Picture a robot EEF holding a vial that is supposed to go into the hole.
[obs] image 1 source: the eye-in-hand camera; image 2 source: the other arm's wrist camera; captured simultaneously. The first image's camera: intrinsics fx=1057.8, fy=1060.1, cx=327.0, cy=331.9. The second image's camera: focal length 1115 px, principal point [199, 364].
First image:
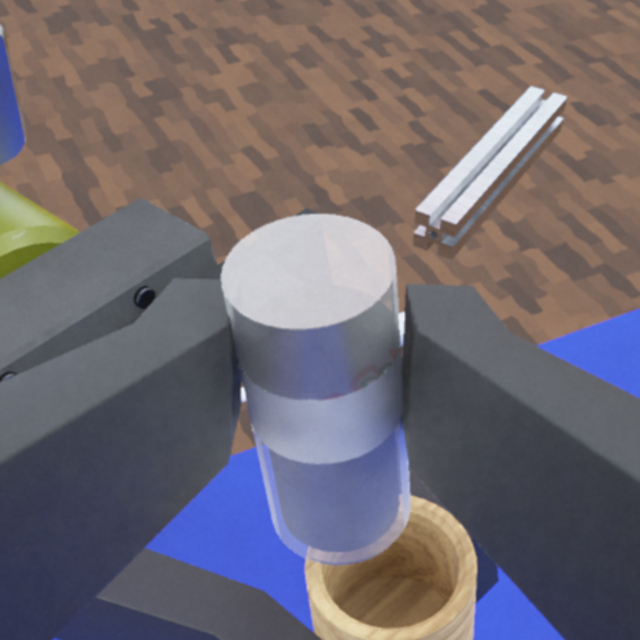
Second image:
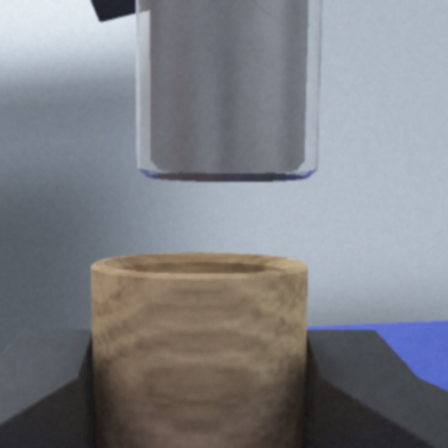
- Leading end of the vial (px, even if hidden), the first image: [341, 509]
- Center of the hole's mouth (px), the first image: [390, 562]
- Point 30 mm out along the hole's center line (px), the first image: [384, 437]
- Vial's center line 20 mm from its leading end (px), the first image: [329, 419]
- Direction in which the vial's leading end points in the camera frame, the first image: [0.09, 0.72, 0.69]
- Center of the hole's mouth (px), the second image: [199, 262]
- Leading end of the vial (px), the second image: [227, 176]
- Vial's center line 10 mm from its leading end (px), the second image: [228, 85]
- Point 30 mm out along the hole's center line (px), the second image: [200, 3]
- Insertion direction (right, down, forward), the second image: [0.00, 0.98, 0.20]
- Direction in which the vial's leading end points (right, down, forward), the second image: [0.00, 0.97, 0.23]
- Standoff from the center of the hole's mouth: 10 mm
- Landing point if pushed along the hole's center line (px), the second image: [226, 269]
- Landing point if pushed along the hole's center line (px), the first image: [345, 549]
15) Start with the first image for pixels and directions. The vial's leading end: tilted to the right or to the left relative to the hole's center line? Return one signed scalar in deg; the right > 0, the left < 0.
1
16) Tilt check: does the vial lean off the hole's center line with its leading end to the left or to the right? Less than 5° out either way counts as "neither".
neither
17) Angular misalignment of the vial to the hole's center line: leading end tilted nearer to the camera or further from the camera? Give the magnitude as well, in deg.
1° nearer
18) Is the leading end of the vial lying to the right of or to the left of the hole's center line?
Left
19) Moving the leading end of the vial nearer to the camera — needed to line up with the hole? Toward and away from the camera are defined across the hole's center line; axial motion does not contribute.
Yes
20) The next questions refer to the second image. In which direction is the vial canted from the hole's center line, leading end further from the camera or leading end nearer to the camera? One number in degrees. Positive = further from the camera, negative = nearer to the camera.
2
